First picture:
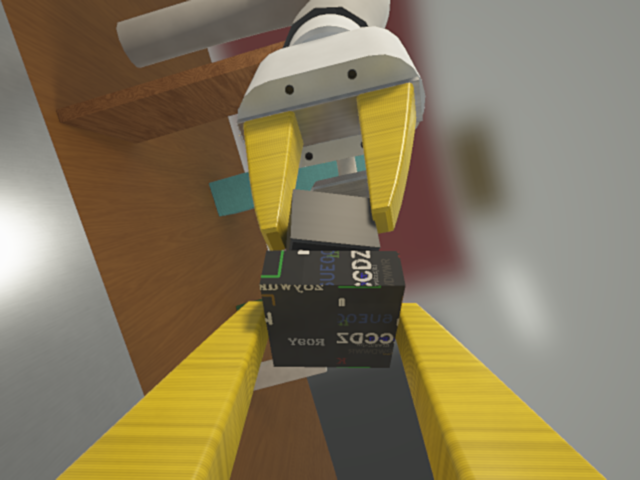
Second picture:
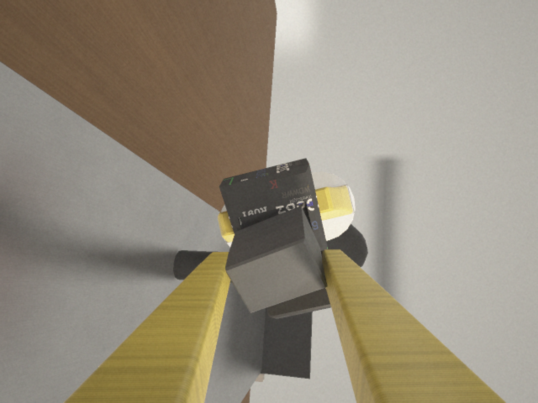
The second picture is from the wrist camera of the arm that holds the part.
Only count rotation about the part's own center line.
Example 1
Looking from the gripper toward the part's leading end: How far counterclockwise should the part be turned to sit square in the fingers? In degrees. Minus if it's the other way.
-23
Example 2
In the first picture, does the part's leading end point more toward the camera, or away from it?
Toward
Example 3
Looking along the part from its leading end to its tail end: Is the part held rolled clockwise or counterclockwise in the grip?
Clockwise
